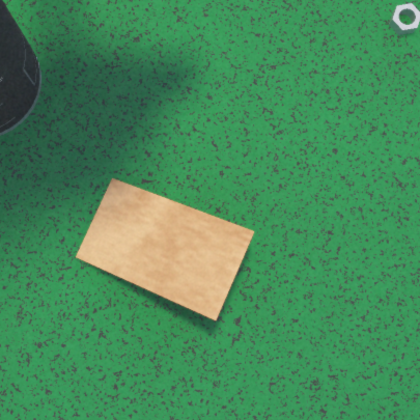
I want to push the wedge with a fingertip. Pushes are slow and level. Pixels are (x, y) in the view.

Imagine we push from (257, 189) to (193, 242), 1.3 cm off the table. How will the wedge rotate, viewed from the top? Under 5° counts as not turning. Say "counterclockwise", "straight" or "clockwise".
straight
